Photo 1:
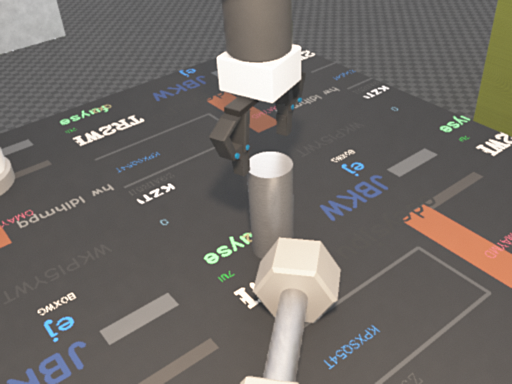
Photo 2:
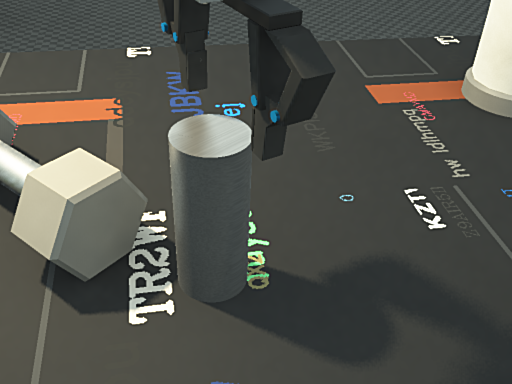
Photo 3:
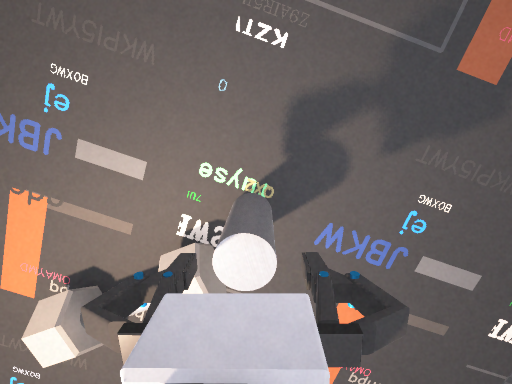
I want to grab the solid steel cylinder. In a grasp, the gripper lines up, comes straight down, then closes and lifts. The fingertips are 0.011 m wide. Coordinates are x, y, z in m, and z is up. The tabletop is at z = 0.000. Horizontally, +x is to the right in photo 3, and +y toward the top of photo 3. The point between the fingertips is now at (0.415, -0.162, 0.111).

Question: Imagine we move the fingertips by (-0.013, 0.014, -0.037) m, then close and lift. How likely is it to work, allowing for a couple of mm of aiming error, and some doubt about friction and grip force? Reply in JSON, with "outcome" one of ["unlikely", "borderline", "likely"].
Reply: {"outcome": "unlikely"}

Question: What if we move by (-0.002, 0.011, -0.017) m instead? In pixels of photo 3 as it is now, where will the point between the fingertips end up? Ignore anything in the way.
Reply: (246, 232)

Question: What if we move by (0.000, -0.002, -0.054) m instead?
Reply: (252, 229)

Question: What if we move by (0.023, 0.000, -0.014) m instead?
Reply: (284, 250)

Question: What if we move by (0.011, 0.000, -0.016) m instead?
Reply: (266, 248)

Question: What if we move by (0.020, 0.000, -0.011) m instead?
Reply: (280, 252)

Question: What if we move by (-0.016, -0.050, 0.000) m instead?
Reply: (224, 328)

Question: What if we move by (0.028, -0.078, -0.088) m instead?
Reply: (281, 285)

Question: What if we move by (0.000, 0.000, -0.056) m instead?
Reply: (252, 226)
